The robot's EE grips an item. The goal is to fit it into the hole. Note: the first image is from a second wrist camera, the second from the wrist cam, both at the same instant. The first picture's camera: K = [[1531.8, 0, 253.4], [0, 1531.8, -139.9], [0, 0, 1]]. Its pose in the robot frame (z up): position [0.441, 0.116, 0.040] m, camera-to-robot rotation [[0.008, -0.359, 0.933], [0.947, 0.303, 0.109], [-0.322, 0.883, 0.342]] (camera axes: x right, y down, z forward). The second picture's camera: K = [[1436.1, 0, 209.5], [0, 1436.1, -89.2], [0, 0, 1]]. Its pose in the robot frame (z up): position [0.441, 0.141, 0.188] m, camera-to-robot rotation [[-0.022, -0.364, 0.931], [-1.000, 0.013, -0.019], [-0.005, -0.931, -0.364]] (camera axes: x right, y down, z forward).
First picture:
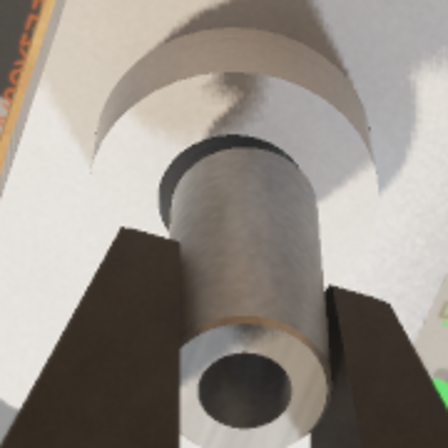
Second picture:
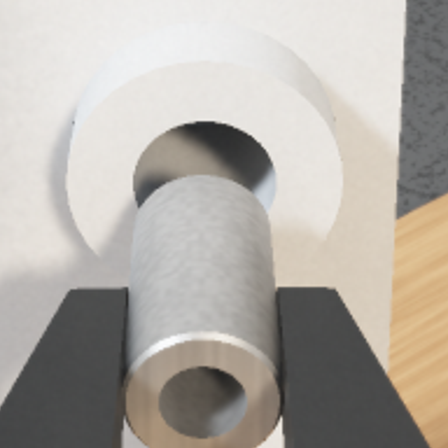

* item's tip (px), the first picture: (244, 211)
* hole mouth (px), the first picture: (233, 200)
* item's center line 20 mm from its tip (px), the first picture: (244, 366)
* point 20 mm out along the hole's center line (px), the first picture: (231, 346)
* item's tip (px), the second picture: (202, 234)
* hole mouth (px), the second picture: (204, 184)
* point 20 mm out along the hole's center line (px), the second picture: (205, 316)
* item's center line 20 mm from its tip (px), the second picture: (202, 379)
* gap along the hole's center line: 5 mm
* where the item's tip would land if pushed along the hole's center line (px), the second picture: (202, 205)
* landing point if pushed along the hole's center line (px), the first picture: (244, 179)

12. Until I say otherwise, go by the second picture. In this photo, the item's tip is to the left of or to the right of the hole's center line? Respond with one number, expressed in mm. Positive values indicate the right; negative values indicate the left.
0

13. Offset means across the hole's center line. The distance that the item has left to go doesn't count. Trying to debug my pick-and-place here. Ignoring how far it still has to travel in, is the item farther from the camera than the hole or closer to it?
Farther

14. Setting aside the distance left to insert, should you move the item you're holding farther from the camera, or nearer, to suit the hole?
Nearer

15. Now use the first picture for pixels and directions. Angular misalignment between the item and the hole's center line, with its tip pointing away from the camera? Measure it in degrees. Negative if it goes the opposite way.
0
